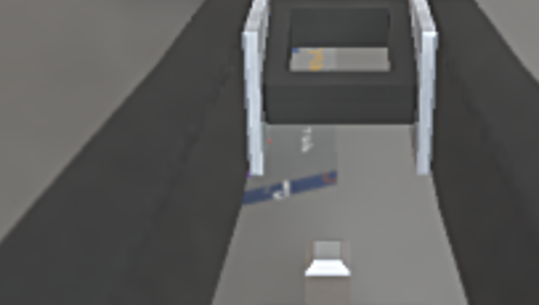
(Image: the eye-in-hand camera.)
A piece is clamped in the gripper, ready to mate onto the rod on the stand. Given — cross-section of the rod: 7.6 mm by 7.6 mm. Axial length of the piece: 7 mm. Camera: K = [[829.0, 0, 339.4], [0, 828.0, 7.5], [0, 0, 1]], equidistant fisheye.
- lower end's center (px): (339, 78)
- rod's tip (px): (327, 250)
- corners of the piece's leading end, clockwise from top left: (273, 35), (406, 35), (415, 126), (263, 126)
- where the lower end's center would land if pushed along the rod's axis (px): (339, 224)
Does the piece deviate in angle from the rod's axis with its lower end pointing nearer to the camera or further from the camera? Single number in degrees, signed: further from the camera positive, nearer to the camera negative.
-0.3
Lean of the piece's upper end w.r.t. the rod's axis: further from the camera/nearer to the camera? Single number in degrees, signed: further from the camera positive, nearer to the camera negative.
0.3
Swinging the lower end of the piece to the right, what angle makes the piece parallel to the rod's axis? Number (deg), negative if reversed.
0.1
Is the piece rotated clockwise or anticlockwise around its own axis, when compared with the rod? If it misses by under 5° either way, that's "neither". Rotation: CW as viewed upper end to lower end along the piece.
neither
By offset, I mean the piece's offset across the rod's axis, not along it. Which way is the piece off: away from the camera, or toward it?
away
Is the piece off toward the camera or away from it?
away
